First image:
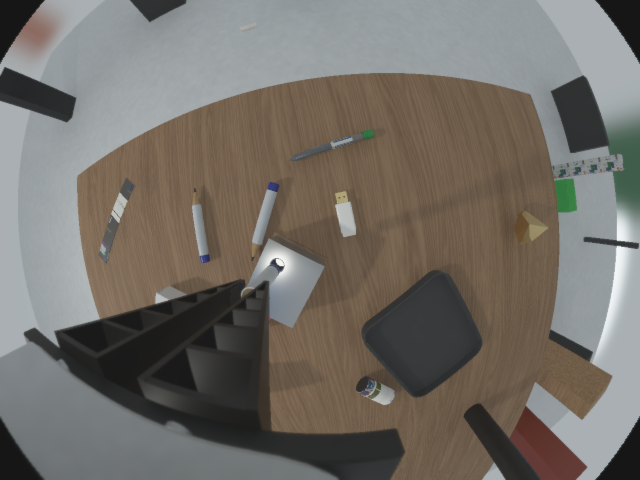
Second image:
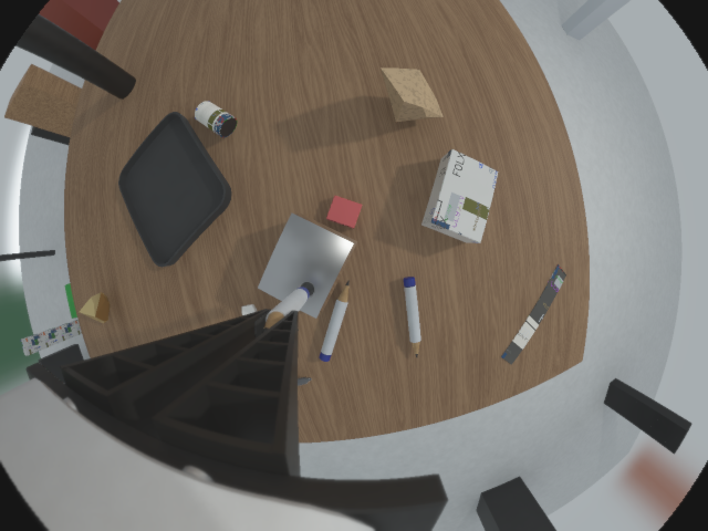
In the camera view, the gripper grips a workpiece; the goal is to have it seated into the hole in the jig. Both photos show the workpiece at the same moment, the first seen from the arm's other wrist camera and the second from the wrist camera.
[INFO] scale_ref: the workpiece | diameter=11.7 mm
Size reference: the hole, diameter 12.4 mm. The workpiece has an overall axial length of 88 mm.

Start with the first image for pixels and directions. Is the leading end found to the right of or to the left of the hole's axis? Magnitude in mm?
0.3 mm right
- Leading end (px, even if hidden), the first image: (273, 270)
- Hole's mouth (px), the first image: (277, 265)
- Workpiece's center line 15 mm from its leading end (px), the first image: (269, 274)
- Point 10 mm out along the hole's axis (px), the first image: (275, 267)
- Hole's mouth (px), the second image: (306, 289)
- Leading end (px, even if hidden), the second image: (302, 294)
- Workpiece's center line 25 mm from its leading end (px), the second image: (294, 301)
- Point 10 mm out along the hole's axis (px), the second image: (304, 291)
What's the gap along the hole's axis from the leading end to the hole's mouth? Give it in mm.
Unclear from this far: about 2 to 25 mm. A closer look would help.
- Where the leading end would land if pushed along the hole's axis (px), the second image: (306, 289)
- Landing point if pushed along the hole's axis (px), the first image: (277, 265)
